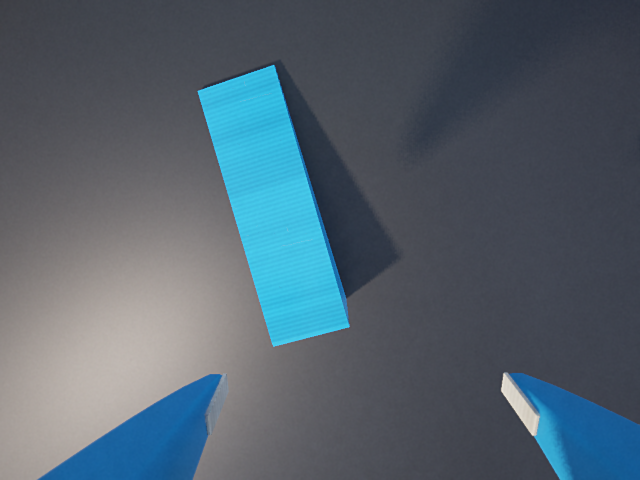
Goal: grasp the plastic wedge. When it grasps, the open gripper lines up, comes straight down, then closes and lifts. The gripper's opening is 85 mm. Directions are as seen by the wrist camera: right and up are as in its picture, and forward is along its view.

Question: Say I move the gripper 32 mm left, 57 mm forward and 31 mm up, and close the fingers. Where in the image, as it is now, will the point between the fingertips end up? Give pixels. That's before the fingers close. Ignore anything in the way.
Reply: (281, 268)

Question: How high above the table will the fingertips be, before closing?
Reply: 17 mm

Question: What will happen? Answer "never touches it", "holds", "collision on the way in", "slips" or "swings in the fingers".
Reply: holds
